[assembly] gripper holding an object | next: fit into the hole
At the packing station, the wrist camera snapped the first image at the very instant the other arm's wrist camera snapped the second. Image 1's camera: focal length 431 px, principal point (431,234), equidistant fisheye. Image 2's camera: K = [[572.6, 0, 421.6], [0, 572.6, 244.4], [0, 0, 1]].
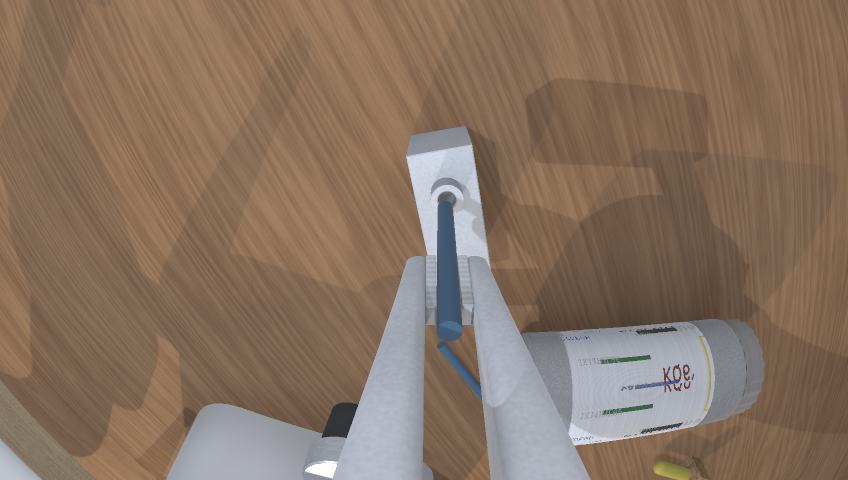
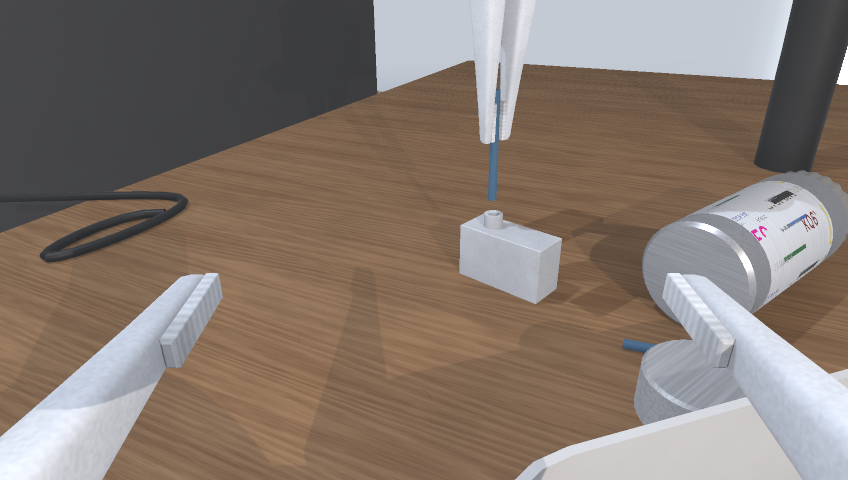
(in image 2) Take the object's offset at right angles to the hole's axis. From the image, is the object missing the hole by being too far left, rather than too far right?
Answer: Yes

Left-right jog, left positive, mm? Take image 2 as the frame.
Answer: -1.2 mm
